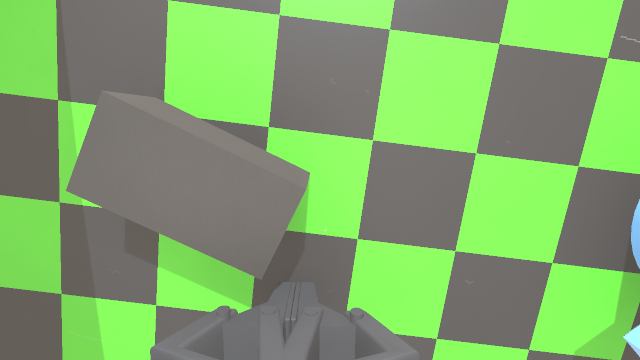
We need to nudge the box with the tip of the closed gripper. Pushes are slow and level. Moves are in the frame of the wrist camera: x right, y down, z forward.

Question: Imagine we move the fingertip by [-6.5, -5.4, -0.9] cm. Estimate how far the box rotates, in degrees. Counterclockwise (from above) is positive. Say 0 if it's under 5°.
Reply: -38
